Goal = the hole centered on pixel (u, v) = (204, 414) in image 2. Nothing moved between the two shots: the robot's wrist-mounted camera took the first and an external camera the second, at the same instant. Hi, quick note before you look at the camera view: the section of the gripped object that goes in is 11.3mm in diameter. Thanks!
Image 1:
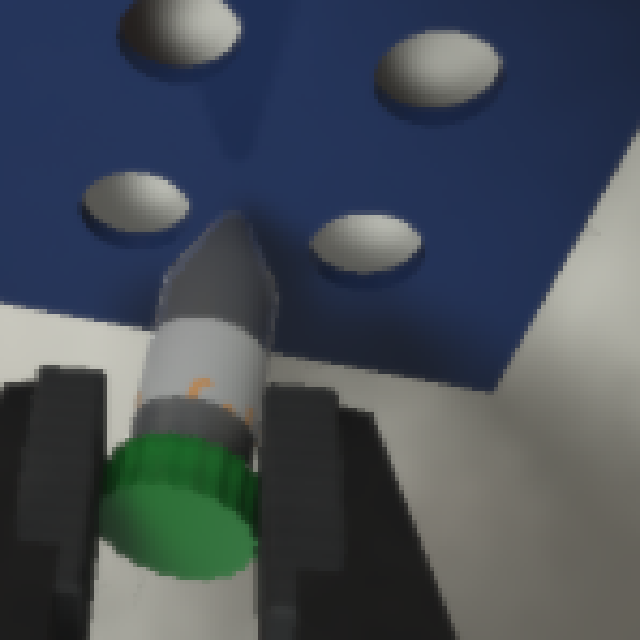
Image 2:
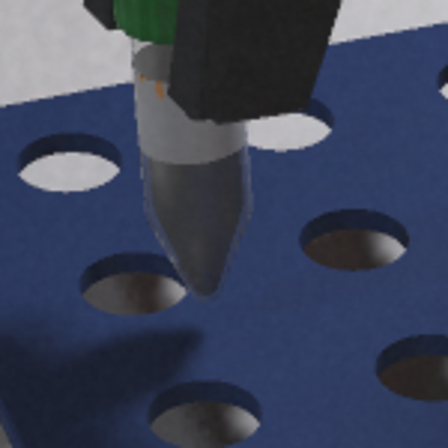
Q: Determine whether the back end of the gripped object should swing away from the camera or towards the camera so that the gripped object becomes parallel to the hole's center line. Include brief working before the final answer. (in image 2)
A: Tip at (206, 296)
20 mm back along its center line: (192, 127)
If it were straight, that would be at (202, 137)
The difference has a component of 11.0 px away from the camera
At about 5.25 px/mm, that's 11.0 / 5.25 = 2.1 mm
Its back end leans asin(2.1 / 20) = 6° that way, so its tip points towards the camera
=> towards

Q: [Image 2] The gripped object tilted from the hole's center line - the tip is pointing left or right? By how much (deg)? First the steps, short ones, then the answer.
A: Tip at (206, 296)
20 mm back along its center line: (192, 127)
If it were straight, that would be at (202, 137)
The difference has a component of 9.8 px left
At about 9.56 px/mm, that's 9.8 / 9.56 = 1.0 mm
Its back end leans asin(1.0 / 20) = 3° that way, so its tip points right
=> 3 degrees right

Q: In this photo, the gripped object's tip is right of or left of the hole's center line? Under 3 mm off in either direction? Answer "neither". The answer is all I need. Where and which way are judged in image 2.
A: neither

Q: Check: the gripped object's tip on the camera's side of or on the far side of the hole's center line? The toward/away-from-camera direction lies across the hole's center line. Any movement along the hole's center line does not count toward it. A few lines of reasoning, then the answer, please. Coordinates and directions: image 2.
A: Image 2: tip at (206, 296), hole at (204, 414)
Image 1: tip at (234, 219), hole at (366, 252)
Let g be the gap along the axis, d the offset away from image 2's camera, and s the offset to the right in image 2
s ≈ 0.5 mm
In image 2 it looks 12.4 mm out along the axis: 0.81 g + 0.59 d = 12.4
In image 1 it looks -3.9 mm out along the axis: 0.73 g - 0.39 d - 0.56 s = -3.9
Solving: g = 3.6 mm, d = 16.1 mm
=> far side

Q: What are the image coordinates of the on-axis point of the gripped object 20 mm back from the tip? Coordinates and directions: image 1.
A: (205, 368)

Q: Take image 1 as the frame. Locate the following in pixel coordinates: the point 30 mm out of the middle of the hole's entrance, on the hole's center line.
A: (381, 490)

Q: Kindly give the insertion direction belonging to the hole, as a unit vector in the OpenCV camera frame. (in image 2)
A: [0.02, 0.90, 0.44]

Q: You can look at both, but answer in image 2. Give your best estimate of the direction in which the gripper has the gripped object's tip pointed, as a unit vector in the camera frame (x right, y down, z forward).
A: [0.08, 0.94, 0.35]

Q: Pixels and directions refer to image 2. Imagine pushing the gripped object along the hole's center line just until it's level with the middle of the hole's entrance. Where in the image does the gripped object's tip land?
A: (207, 324)

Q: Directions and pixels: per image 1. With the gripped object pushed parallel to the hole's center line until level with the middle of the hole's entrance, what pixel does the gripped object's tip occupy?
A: (234, 195)

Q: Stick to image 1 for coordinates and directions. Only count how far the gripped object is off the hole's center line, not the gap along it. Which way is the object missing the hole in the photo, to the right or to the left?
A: It's missing it to the left.

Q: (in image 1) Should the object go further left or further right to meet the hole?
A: right
